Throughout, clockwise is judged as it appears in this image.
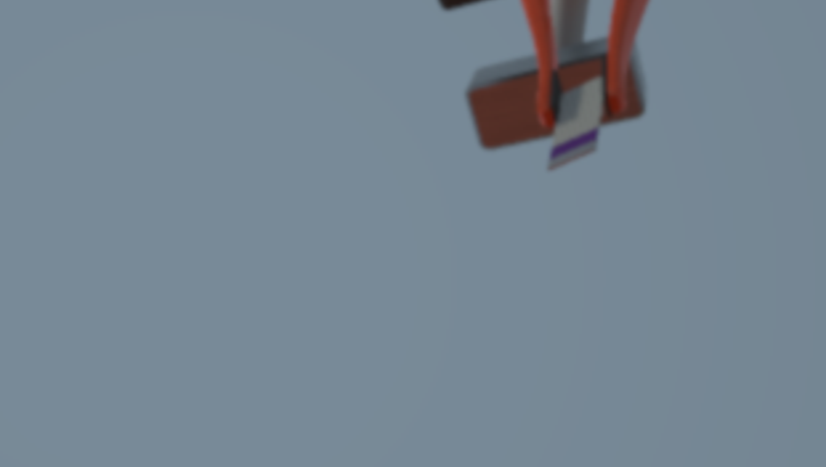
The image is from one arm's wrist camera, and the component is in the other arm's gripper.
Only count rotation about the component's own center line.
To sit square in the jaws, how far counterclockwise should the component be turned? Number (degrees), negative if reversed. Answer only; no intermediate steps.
-15
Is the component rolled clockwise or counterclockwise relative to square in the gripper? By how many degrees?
Counterclockwise, 15°
